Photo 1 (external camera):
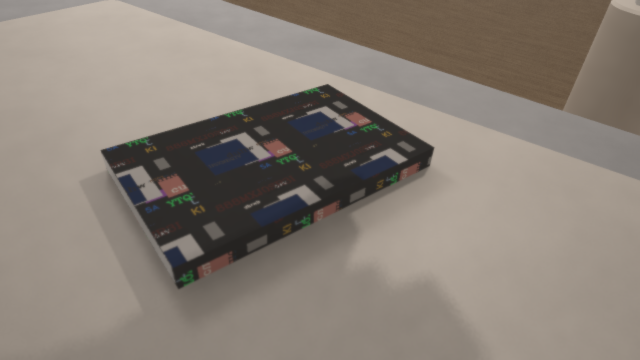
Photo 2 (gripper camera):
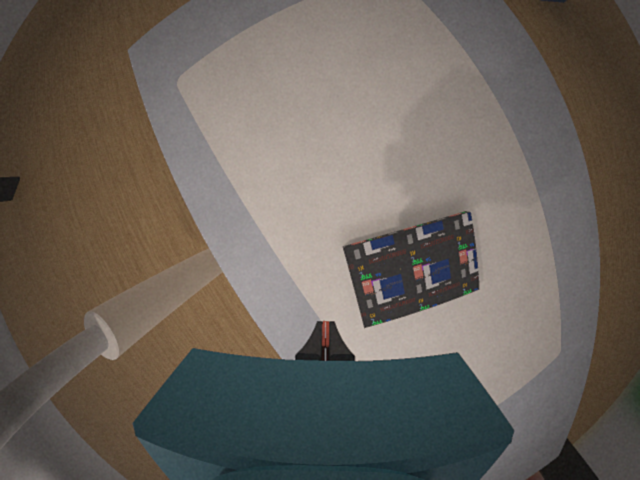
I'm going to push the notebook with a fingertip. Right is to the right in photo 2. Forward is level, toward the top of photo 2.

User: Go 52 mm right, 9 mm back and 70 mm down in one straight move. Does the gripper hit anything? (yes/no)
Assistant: no
